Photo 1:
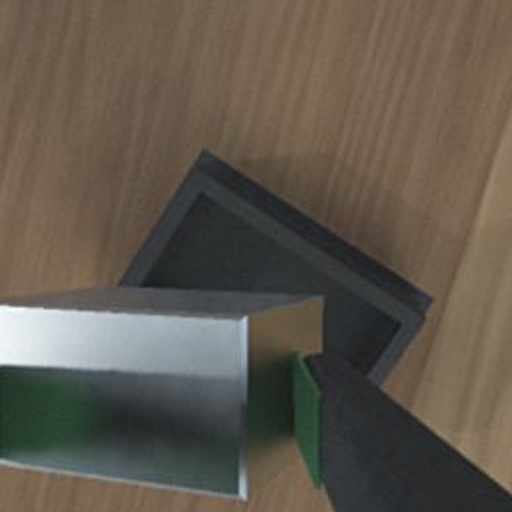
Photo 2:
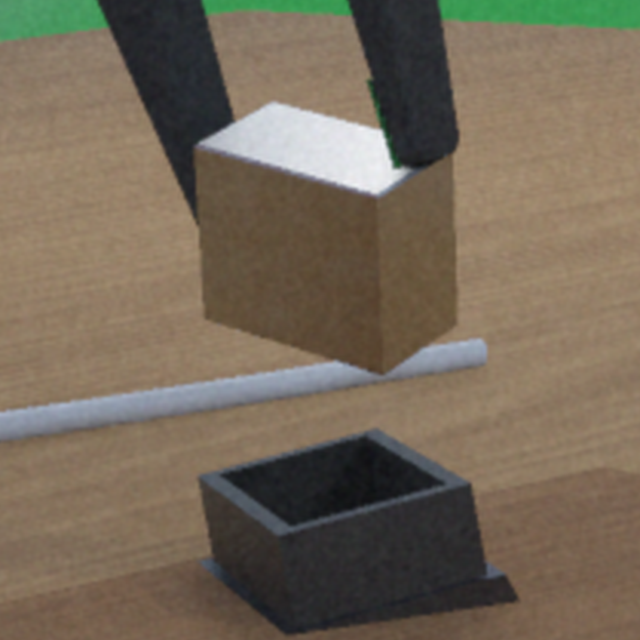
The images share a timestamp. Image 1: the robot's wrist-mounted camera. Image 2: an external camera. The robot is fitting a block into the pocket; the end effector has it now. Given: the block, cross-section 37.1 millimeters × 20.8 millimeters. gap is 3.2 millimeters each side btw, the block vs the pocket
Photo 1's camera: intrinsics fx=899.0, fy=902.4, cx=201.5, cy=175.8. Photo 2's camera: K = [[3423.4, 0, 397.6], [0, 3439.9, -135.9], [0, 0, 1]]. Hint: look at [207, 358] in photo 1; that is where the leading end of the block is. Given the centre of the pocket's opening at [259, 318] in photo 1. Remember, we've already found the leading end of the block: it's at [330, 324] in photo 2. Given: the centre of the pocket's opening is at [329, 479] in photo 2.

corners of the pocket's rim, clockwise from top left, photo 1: [199, 190], [402, 324], [319, 445], [122, 312]
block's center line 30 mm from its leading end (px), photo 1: [111, 391]
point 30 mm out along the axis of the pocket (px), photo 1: [243, 362]
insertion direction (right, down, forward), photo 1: [0.15, -0.06, 0.99]
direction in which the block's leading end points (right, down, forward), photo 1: [0.40, 0.05, 0.91]
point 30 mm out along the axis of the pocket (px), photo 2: [297, 304]
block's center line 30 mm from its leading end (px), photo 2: [323, 158]
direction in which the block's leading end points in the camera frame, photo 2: [0.03, 0.94, 0.33]
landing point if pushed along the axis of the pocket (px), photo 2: [359, 479]
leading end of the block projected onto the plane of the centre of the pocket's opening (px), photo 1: [227, 320]
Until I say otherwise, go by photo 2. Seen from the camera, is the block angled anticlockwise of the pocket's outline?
Yes
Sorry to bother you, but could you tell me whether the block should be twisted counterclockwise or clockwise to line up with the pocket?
Clockwise
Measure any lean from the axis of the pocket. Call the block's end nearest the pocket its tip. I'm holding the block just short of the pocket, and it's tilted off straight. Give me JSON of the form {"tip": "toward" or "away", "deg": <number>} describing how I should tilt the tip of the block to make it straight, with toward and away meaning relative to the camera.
{"tip": "toward", "deg": 15}
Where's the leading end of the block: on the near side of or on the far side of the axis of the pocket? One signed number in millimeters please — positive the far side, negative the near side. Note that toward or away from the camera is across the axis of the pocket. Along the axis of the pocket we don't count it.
-3.6
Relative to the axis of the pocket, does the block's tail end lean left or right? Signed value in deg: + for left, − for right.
-7
